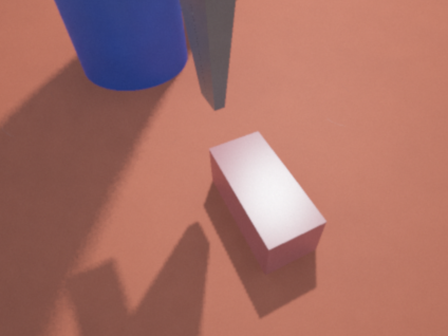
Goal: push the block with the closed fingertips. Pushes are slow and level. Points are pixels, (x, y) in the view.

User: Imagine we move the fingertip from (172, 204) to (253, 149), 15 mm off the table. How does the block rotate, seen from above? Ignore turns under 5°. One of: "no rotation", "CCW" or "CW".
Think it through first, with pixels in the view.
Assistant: In the view, it goes mostly right.
The center of mass is at (261, 198).
The push's line passes above the center of mass.
Pushing right, above the center of mass, turns it clockwise.
Answer: CW
